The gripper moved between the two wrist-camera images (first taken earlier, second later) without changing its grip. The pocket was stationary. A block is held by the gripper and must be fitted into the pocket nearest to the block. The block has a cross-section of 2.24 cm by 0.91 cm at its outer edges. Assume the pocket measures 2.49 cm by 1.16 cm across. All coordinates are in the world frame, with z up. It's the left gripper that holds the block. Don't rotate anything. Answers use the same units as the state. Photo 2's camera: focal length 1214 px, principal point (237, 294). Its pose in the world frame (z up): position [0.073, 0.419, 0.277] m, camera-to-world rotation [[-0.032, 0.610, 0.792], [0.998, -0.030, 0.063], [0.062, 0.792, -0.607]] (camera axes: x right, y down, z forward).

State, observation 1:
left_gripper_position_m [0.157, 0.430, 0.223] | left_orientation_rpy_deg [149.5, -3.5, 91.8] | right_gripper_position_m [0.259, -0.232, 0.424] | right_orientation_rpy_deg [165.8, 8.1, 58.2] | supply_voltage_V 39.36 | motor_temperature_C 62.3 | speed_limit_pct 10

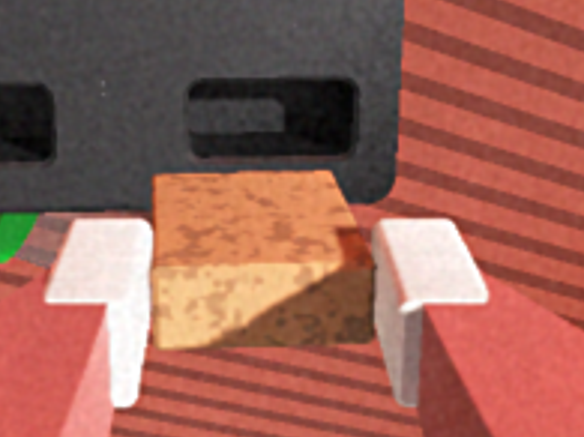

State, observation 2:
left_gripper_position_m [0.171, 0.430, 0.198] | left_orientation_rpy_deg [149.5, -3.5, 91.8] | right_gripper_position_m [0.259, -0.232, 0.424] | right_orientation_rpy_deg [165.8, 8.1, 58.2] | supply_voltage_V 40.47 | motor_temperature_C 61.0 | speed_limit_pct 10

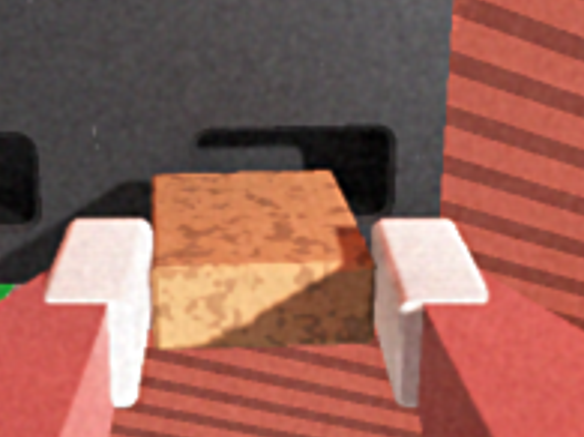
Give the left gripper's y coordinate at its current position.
0.430 m

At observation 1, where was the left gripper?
[0.157, 0.430, 0.223]
